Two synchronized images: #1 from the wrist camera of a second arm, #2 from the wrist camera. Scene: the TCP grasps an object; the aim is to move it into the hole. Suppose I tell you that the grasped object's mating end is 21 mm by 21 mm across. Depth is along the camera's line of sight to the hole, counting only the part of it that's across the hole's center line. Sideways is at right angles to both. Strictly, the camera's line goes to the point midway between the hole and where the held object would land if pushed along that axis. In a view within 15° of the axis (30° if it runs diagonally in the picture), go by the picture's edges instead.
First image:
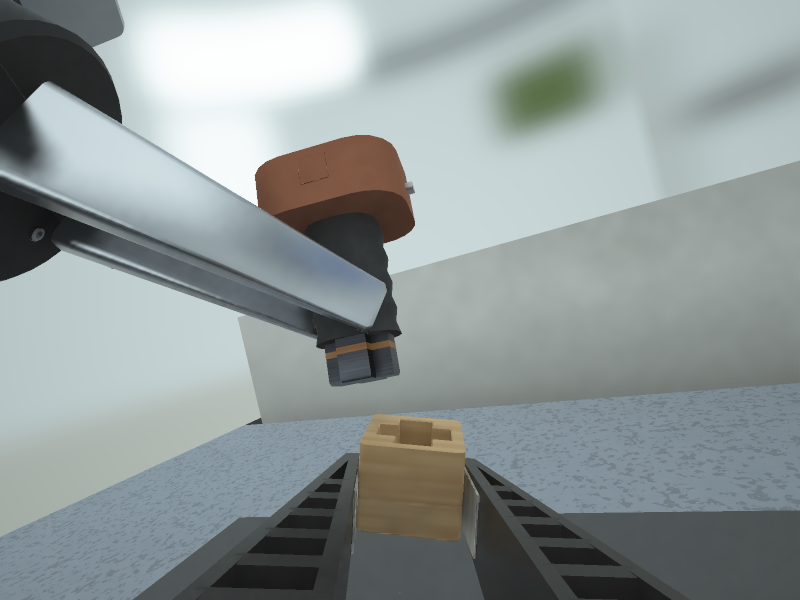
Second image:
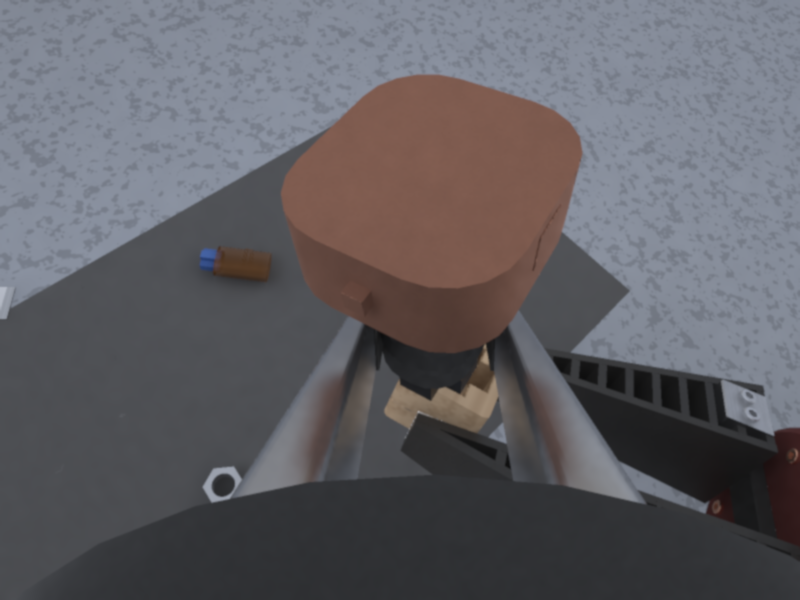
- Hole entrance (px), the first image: [414, 431]
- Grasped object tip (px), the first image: [366, 380]
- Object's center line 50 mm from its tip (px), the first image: [343, 236]
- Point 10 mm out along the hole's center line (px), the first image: [416, 398]
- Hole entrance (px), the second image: [461, 363]
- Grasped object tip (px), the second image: [434, 364]
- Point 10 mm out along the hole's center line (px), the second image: [472, 343]
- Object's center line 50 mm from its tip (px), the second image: [434, 245]
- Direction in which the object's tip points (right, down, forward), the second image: [0.04, 0.59, 0.81]
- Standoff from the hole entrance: 12 mm
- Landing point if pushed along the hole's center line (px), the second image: [421, 389]
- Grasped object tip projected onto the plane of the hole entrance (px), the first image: [363, 419]

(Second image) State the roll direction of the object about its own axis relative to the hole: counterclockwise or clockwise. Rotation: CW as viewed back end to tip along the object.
Clockwise

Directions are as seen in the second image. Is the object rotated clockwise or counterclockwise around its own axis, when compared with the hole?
Clockwise

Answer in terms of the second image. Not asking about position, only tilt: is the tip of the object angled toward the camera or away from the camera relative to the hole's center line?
Away

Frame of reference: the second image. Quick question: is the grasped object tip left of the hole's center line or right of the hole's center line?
Left

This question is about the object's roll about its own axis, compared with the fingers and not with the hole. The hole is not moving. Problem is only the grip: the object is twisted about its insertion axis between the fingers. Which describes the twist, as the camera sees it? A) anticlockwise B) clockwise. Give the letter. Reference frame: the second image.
B

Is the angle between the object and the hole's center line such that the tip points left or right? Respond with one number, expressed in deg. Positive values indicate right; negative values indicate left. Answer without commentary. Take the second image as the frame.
13

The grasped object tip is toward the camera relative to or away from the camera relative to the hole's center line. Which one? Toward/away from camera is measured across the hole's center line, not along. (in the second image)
Toward

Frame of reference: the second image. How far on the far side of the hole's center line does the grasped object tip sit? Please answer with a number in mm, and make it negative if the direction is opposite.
-17

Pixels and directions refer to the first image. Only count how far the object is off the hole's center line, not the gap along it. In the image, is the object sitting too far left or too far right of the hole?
Left
